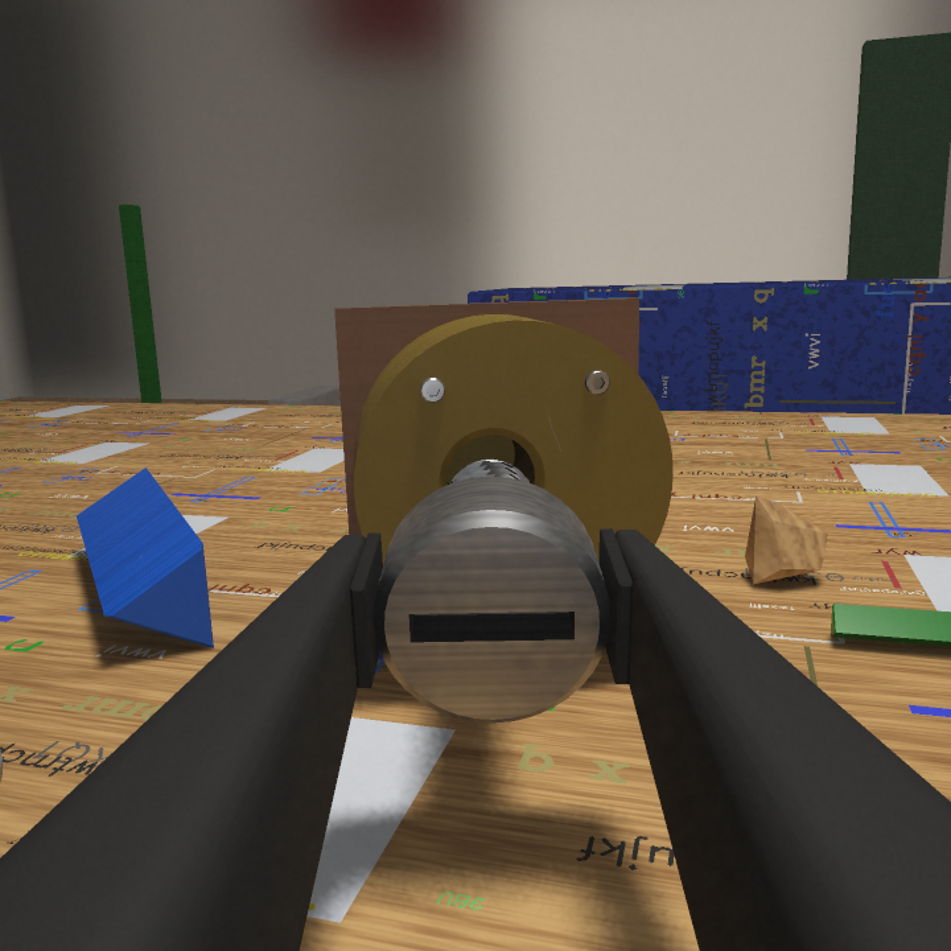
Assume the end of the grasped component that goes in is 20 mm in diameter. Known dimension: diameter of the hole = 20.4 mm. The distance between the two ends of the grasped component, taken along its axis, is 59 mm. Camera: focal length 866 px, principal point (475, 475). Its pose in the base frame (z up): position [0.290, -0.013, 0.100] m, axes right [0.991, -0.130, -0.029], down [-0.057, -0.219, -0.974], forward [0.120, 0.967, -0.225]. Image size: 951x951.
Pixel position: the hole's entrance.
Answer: (492, 480)

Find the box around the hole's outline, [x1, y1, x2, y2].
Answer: [448, 436, 536, 523]

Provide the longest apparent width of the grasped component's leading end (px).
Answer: 81 px

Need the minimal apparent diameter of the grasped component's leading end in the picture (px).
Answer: 76 px

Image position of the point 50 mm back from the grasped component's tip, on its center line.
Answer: (491, 601)

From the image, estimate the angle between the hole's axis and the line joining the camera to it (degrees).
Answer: 16°

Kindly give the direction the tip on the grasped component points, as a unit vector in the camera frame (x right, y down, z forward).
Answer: [0.01, -0.31, 0.95]

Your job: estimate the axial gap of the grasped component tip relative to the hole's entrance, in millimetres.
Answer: 4.7 mm

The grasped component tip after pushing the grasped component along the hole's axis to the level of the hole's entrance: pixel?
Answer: (486, 494)

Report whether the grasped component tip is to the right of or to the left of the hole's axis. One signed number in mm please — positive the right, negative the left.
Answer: -1.4

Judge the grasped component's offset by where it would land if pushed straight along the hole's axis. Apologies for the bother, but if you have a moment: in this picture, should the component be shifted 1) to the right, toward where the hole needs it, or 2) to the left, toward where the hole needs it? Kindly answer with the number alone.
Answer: 1

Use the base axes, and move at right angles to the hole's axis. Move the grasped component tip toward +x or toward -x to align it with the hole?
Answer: +x

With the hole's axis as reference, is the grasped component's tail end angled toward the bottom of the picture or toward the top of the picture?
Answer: Down

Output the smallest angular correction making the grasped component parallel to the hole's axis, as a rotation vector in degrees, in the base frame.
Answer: [-5, 0, 8]

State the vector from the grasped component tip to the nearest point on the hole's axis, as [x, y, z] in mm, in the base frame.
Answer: [1.5, 0.0, 3.1]

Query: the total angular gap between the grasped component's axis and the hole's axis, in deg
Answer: 10°
